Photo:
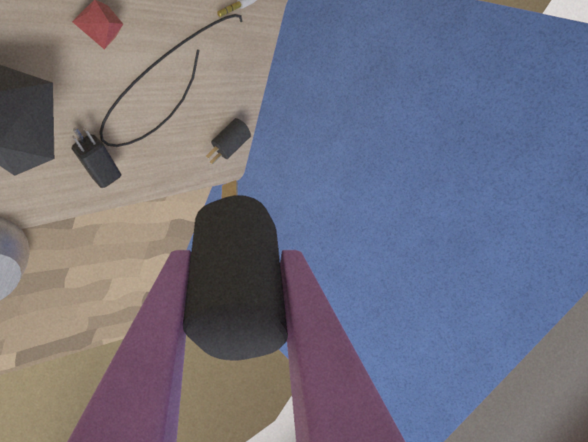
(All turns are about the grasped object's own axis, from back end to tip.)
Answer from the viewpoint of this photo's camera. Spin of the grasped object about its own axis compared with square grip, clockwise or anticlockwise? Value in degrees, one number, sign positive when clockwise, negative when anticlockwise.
-25
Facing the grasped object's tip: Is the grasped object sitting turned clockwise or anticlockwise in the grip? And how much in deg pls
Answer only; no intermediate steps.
25 deg clockwise
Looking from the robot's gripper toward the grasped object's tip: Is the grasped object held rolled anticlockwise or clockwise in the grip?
anticlockwise
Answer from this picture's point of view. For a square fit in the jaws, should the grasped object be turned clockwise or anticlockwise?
clockwise
